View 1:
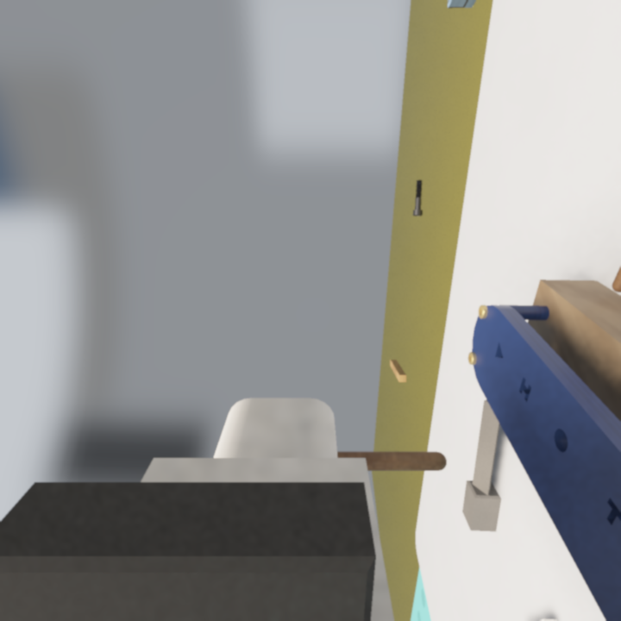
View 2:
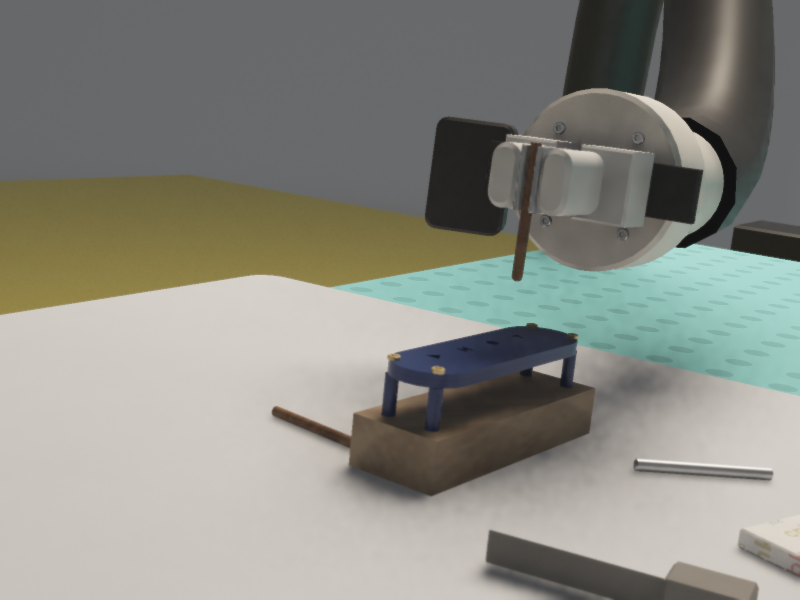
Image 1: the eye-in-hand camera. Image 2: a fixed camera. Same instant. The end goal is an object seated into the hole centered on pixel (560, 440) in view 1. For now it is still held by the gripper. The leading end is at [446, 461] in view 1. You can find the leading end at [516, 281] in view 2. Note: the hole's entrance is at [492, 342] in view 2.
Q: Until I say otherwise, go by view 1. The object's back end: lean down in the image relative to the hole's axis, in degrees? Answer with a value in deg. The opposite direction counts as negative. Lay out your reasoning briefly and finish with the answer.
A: Leading end at [446, 461]
10 mm back along its center line: [402, 461]
If it were straight, that would be at [402, 459]
The difference has a component of 1.6 px down in the image
At about 4.61 px/mm, that's 1.6 / 4.61 = 0.3 mm
Its back end leans asin(0.3 / 10) = 2° that way, so its leading end points up in the image
Final answer: 2
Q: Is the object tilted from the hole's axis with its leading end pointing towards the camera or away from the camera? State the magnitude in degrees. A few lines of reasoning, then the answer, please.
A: Leading end at [446, 461]
10 mm back along its center line: [402, 461]
If it were straight, that would be at [402, 459]
The difference has a component of 0.3 px towards the camera
At about 0.83 px/mm, that's 0.3 / 0.83 = 0.4 mm
Its back end leans asin(0.4 / 10) = 2° that way, so its leading end points away from the camera
Final answer: away, 2 deg
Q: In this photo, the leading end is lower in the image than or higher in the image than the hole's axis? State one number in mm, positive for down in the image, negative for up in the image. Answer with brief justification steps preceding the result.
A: Leading end at [446, 461], hole at [560, 440]
Gap along the axis ≈ 24.7 mm
Pushed straight in, it lands at [555, 465]
Its miss has a component of 25.4 px down in the image
Scale that way ≈ 4.75 px/mm
Offset = 25.4 / 4.75 = 5.3 mm
Final answer: 5.3
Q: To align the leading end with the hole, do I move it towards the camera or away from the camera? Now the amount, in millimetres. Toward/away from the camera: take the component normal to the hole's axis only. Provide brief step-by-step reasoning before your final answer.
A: View 1: leading end at [446, 461], hole at [560, 440]
View 2: leading end at [516, 281], hole at [492, 342]
Let g be the gap along the axis, d the offset away from view 1's camera, and s the offset downward in view 1
s ≈ 5.4 mm
In view 1 it looks 23.2 mm out along the axis: 0.87 g + 0.49 d - 0.01 s = 23.2
In view 2 it looks 23.4 mm out along the axis: 0.97 g - 0.23 d + 0.06 s = 23.4
Solving: g = 24.7 mm, d = 3.7 mm
Final answer: towards, 3.7 mm
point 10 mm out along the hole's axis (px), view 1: [515, 438]
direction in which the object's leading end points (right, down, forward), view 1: [1.00, 0.00, 0.00]
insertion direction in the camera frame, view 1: [1.00, 0.02, -0.04]
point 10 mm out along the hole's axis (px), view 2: [495, 316]
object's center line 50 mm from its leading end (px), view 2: [536, 145]
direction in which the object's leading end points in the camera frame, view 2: [-0.13, 0.98, 0.17]
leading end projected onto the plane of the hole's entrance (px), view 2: [508, 346]
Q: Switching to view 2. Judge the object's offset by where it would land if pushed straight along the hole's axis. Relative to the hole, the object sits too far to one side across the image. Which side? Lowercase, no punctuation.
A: right
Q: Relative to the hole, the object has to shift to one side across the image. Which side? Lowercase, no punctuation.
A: left
